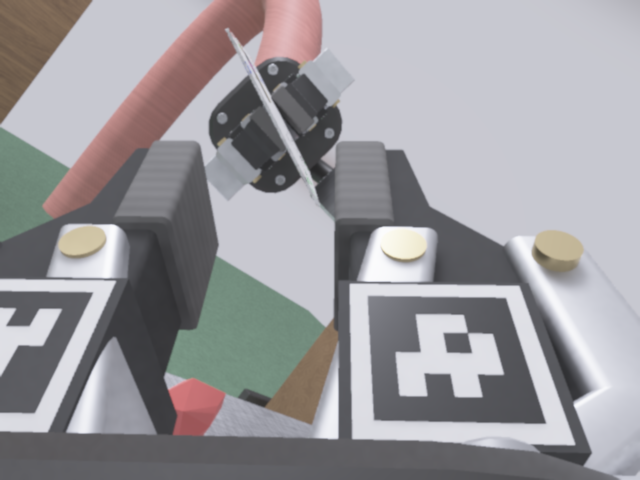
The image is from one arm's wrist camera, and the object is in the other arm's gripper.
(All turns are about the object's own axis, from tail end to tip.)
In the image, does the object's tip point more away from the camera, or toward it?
Toward
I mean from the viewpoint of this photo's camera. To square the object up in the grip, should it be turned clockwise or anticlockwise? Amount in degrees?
Anticlockwise, 15 degrees
